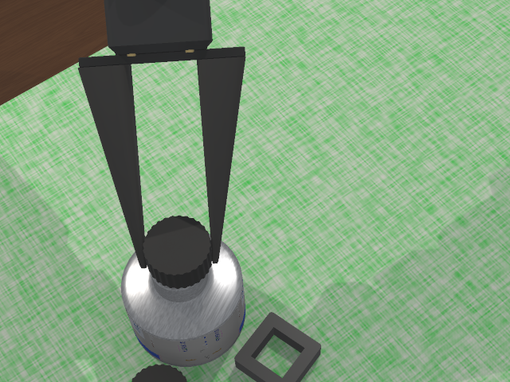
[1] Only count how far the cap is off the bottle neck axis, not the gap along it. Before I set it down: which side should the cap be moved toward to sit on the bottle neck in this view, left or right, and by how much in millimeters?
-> Left, 2 millimeters
